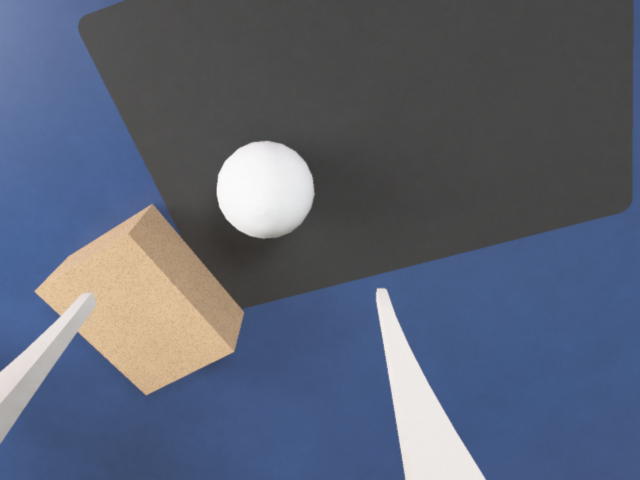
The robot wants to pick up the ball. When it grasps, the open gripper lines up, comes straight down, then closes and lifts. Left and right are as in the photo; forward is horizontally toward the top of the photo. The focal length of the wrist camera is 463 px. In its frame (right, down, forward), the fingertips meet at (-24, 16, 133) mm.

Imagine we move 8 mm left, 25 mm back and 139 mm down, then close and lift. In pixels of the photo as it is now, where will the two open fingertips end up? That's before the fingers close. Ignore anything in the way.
(195, 194) and (335, 192)

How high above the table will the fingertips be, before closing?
32 mm

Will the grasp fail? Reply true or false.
false

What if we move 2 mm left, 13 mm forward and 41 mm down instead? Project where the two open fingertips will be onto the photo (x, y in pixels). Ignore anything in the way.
(132, 201) and (362, 197)
